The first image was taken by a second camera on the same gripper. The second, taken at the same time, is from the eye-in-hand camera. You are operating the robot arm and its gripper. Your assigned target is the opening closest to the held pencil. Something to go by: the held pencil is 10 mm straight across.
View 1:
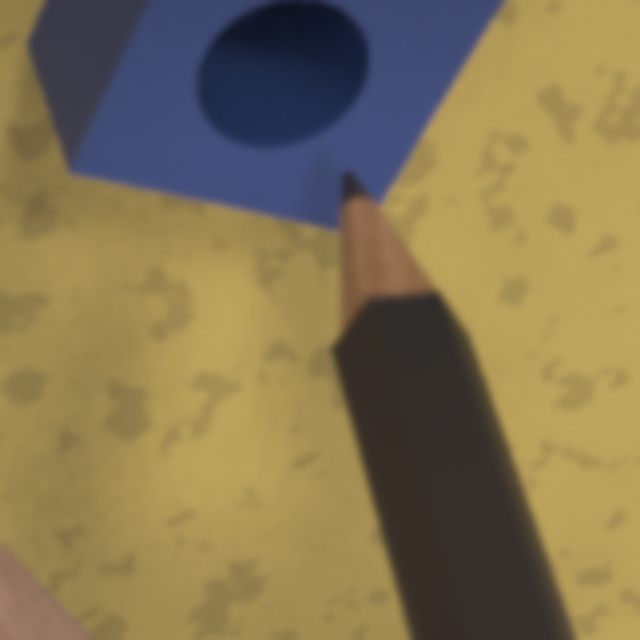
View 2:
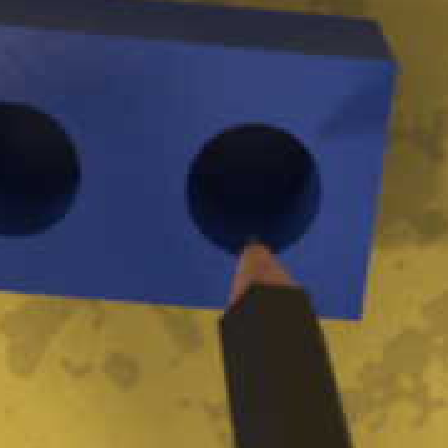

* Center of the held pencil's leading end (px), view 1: [348, 175]
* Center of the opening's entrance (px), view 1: [284, 74]
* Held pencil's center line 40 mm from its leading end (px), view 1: [465, 546]
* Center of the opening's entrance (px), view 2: [253, 192]
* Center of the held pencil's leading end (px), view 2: [251, 238]
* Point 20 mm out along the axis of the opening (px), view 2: [257, 248]
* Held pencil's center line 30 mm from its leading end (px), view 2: [281, 379]
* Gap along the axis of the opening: 1.7 cm
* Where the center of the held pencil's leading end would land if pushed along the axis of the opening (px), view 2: [249, 190]
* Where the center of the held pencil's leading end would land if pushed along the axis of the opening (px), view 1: [288, 70]
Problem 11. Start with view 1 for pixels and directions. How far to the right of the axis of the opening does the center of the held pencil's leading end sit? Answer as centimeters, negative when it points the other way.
0.1
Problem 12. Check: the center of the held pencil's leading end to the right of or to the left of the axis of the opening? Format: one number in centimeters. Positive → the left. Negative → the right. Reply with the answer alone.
-0.1
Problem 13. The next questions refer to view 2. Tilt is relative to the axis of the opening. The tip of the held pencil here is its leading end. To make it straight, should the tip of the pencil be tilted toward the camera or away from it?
The tip should be tilted 6° away from the camera.
